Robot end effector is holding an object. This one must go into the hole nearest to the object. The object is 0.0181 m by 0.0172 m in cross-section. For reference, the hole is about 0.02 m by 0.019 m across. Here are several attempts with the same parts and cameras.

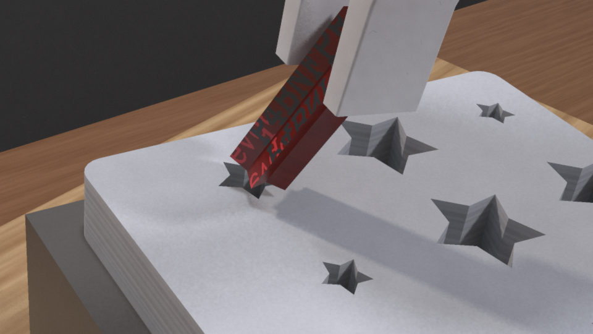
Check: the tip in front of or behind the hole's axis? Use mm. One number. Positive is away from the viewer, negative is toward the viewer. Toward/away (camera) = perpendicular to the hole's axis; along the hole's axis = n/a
-5

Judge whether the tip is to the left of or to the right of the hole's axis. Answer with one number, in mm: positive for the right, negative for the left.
2

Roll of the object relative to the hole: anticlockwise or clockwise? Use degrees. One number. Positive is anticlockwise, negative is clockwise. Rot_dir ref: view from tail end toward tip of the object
-27
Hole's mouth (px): [250, 177]
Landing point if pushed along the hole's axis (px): [257, 187]

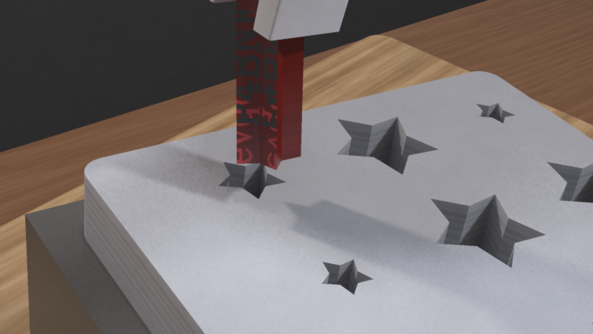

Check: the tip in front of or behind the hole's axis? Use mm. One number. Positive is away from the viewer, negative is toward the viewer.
-8

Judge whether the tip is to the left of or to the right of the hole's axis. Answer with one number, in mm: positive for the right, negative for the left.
4

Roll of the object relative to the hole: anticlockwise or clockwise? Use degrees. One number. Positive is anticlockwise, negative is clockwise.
2
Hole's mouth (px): [250, 177]
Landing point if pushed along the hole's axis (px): [260, 194]

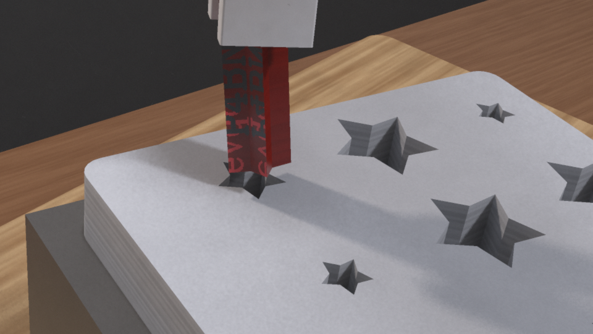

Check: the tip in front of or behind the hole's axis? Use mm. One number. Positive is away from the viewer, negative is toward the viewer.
-1

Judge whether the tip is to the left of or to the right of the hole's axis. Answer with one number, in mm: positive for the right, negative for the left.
2

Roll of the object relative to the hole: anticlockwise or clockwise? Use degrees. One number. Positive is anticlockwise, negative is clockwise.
3
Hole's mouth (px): [250, 177]
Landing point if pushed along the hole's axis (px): [255, 180]
